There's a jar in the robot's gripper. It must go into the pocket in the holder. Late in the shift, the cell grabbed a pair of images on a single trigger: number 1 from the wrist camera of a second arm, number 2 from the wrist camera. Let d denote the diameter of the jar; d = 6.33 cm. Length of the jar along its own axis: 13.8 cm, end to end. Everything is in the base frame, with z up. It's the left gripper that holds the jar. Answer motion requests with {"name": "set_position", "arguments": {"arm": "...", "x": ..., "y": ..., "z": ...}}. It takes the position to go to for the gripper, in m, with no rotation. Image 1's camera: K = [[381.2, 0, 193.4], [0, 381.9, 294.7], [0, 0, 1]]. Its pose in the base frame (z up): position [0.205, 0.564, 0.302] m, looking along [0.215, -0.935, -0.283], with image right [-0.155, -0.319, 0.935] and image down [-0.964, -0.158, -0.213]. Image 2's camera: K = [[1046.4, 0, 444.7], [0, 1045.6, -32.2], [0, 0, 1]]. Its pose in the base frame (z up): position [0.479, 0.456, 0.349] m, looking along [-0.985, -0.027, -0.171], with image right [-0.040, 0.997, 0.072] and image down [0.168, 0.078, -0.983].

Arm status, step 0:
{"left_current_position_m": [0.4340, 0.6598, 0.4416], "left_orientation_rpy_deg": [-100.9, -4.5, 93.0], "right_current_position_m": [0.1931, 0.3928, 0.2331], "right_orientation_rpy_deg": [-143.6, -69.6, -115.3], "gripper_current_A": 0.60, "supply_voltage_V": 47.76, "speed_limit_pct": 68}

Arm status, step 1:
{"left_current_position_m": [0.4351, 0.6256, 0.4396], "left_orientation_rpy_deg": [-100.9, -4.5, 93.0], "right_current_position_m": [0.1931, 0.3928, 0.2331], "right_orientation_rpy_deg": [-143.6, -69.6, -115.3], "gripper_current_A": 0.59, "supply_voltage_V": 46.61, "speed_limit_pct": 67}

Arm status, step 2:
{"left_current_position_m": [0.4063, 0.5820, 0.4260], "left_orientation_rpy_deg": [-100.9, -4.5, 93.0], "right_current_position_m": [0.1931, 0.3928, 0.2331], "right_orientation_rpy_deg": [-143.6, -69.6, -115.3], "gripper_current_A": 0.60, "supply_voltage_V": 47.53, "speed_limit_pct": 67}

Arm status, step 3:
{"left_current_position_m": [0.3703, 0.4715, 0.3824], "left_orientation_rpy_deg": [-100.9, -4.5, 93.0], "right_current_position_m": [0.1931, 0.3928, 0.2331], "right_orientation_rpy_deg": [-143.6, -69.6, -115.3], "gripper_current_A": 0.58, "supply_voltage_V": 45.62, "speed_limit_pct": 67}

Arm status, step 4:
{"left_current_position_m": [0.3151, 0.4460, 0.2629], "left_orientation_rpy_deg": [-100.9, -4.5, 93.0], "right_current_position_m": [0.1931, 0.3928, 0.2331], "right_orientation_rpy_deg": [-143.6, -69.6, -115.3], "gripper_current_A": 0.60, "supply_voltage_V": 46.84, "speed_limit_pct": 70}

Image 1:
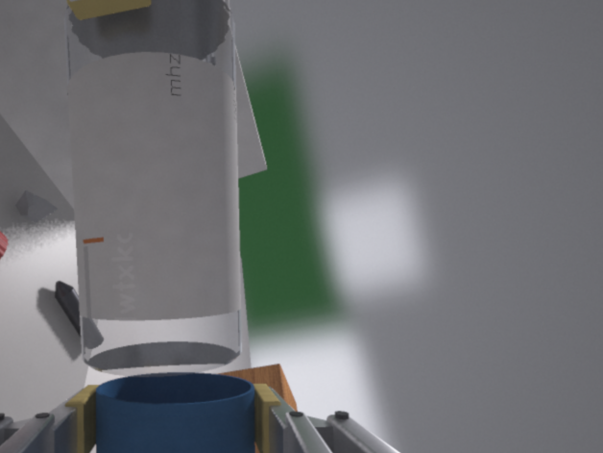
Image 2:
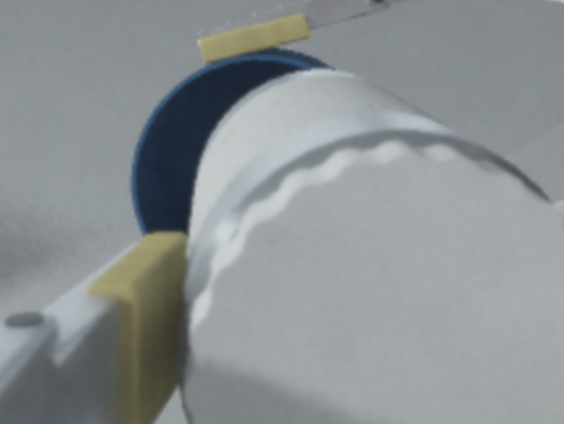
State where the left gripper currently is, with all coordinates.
[0.3151, 0.4460, 0.2629]
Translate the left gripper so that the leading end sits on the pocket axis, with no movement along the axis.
{"name": "set_position", "arguments": {"arm": "left", "x": 0.3174, "y": 0.4293, "z": 0.2621}}
